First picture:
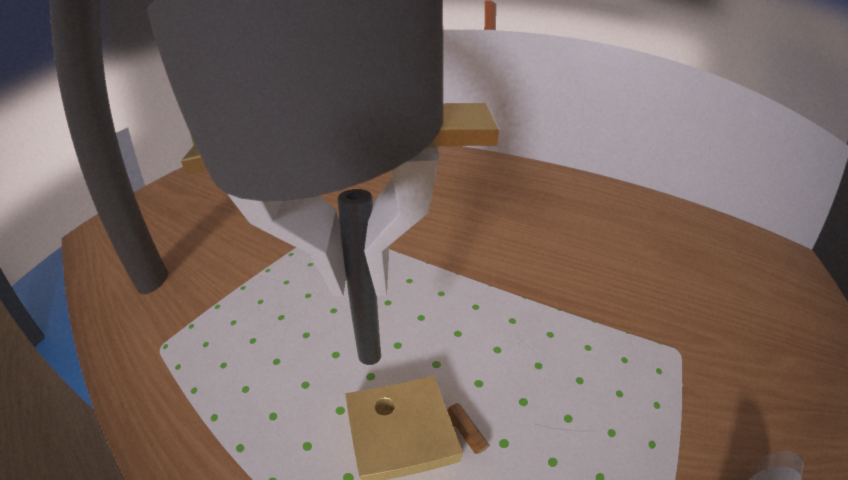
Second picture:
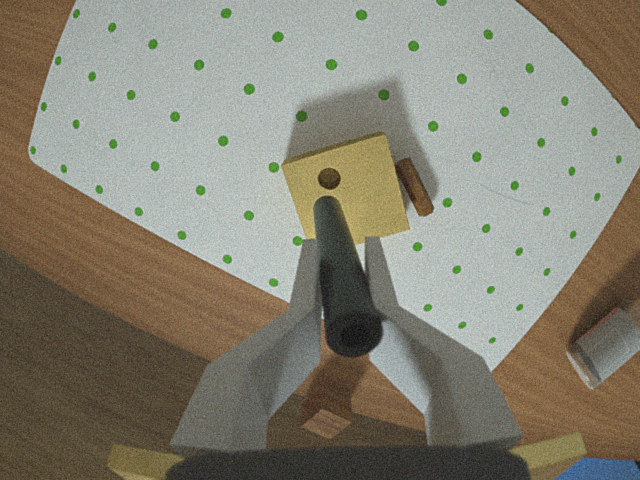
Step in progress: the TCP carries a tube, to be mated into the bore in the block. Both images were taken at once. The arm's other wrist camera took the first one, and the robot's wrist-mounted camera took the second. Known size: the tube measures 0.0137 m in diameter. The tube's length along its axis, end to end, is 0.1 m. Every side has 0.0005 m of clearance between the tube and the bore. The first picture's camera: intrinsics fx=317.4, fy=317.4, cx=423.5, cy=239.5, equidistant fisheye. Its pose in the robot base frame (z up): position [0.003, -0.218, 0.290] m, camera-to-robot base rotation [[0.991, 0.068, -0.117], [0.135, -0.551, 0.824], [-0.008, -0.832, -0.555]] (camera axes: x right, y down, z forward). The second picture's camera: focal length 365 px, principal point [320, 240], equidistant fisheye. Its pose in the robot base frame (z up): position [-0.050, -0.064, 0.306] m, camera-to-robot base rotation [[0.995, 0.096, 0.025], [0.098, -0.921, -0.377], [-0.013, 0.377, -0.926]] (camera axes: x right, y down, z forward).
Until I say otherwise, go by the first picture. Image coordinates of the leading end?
[369, 355]
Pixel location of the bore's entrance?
[384, 406]
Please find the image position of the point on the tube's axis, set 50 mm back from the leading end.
[362, 293]
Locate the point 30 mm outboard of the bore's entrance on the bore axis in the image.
[379, 387]
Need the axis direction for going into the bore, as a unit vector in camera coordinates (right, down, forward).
[0.01, 0.83, 0.55]
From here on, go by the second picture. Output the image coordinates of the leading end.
[327, 209]
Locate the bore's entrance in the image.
[329, 178]
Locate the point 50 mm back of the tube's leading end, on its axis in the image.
[336, 250]
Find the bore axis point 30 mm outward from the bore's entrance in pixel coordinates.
[330, 189]
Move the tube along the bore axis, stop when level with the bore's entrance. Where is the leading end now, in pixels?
[326, 178]
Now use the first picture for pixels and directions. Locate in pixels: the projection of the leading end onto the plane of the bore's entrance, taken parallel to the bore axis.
[382, 406]
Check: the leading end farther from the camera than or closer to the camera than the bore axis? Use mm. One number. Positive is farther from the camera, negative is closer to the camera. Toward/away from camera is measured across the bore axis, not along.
0.6
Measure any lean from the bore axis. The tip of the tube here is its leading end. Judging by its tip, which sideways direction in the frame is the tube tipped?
Left
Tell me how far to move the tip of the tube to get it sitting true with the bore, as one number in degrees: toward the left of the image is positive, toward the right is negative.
-3°
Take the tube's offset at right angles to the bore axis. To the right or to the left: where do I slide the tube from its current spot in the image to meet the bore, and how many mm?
To the right, 1.7 mm
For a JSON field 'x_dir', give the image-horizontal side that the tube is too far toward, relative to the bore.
left
